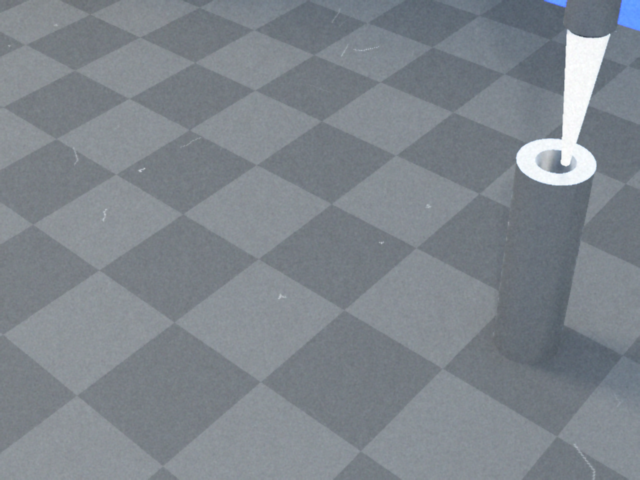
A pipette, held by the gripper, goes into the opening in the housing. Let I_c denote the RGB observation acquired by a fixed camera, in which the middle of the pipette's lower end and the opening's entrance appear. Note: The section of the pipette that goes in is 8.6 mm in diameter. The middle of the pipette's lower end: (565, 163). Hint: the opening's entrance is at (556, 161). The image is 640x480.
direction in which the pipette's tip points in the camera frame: [0.04, 0.75, 0.66]
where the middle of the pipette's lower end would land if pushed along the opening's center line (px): (564, 170)
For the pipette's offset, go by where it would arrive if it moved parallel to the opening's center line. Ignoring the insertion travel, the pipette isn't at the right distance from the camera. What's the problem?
It's too close to the camera.
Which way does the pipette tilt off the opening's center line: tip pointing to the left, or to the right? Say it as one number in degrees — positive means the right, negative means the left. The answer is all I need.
0
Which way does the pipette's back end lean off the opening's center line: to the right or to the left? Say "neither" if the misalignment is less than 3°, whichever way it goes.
neither
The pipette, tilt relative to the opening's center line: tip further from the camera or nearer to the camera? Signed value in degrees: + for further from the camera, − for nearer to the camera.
0
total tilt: 0°
